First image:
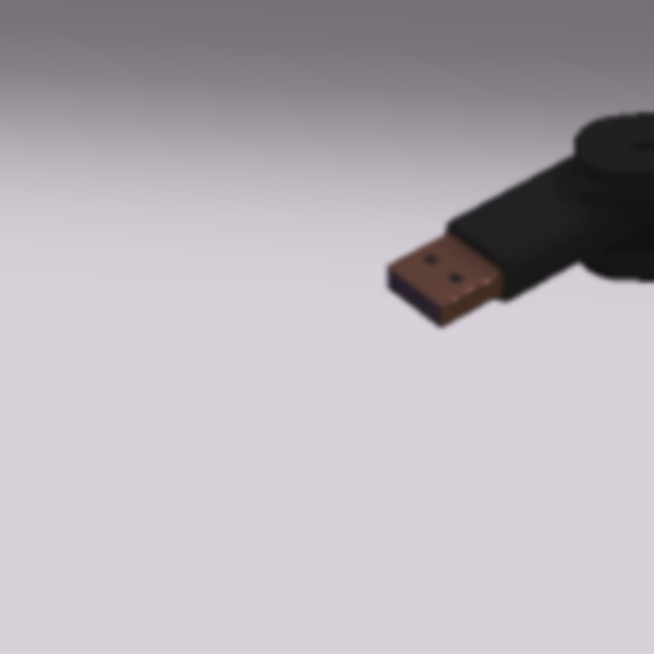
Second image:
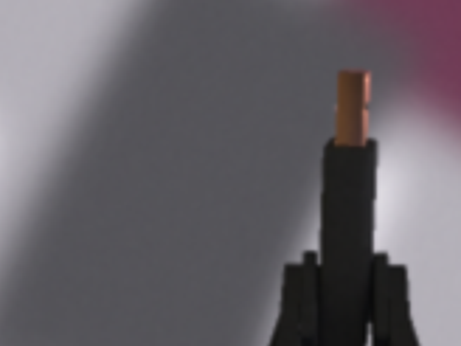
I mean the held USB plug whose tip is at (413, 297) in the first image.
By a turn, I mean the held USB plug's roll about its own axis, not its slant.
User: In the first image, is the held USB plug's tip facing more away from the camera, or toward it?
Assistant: Toward
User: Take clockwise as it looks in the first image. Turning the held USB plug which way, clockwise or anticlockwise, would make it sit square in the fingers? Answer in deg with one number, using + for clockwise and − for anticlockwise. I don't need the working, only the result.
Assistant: -5
